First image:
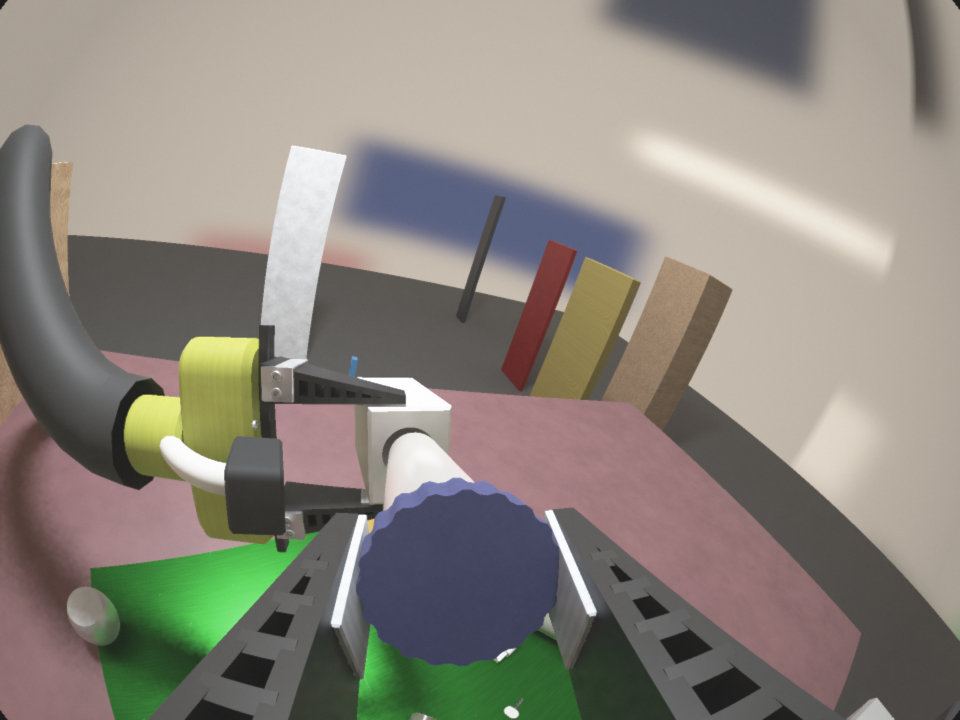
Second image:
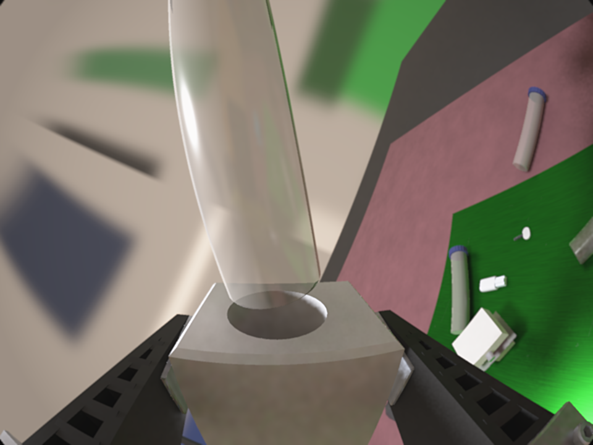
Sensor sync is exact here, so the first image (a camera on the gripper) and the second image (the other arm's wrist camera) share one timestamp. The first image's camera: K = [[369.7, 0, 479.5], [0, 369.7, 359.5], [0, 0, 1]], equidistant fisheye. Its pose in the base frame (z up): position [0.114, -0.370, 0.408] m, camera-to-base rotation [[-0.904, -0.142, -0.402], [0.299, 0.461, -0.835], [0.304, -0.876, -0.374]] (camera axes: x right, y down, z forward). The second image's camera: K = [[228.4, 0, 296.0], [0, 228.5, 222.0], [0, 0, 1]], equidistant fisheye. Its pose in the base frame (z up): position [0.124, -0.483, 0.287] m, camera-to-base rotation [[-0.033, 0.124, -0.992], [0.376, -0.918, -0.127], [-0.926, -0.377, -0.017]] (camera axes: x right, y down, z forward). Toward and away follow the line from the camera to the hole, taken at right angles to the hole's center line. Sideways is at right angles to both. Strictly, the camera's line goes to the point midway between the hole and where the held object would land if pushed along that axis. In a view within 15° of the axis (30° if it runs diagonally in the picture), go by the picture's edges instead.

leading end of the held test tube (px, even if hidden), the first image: (414, 458)
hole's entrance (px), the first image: (409, 453)
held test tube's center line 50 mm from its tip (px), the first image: (422, 479)
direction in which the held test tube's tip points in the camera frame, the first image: [-0.23, 0.11, 0.97]
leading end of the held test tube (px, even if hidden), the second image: (274, 281)
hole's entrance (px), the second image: (276, 310)
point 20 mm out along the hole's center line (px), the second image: (275, 245)
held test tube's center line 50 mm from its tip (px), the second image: (232, 98)
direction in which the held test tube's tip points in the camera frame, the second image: [0.18, 0.93, 0.31]
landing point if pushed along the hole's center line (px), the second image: (274, 309)
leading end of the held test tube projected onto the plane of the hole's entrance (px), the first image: (410, 452)

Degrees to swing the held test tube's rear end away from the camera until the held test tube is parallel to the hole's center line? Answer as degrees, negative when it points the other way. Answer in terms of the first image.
+16
